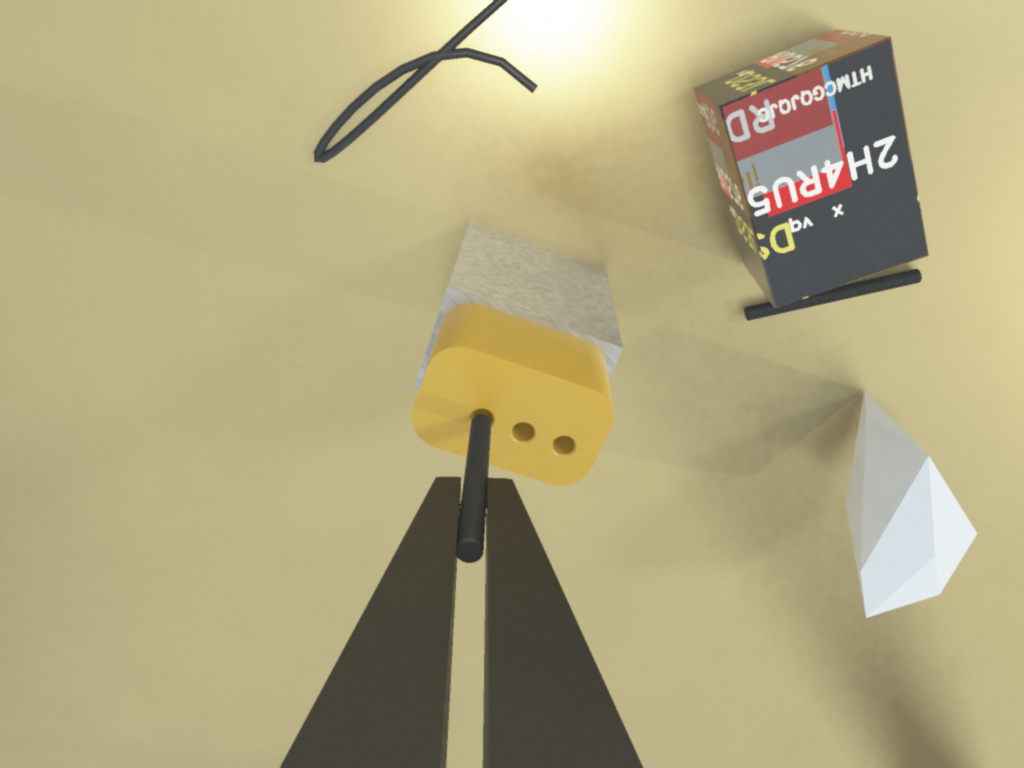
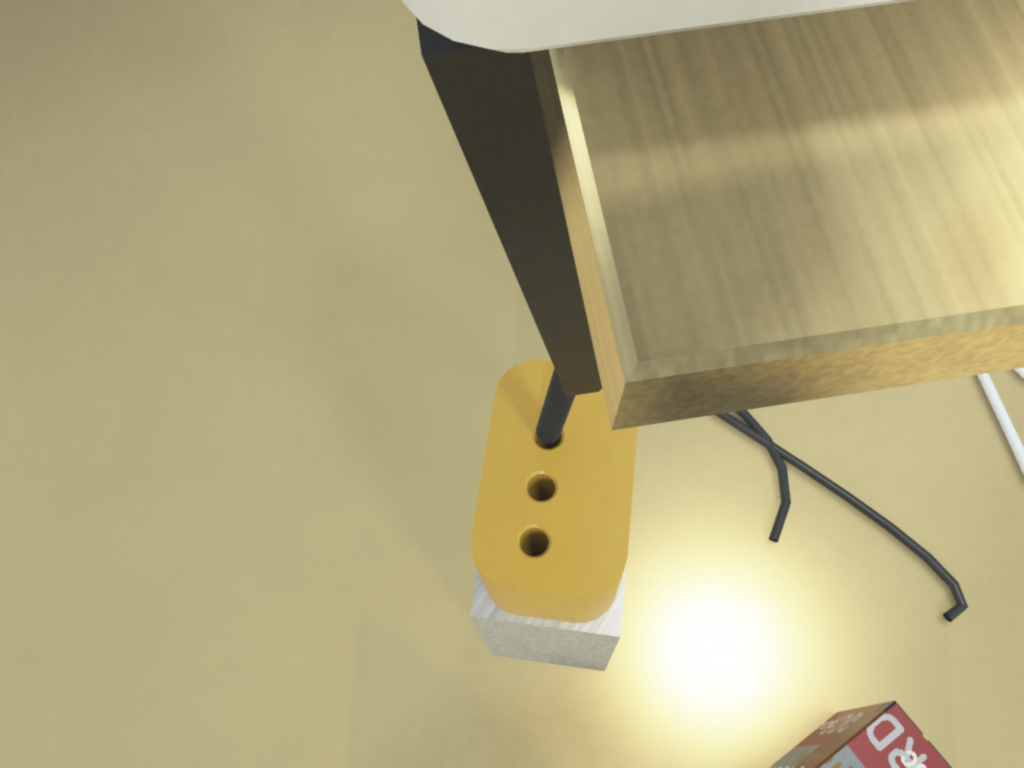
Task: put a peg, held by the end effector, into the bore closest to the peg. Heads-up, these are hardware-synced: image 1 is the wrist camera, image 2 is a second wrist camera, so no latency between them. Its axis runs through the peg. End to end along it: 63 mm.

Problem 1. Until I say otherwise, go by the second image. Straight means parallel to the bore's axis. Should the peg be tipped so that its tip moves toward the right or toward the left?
Its tip should move toward the right.
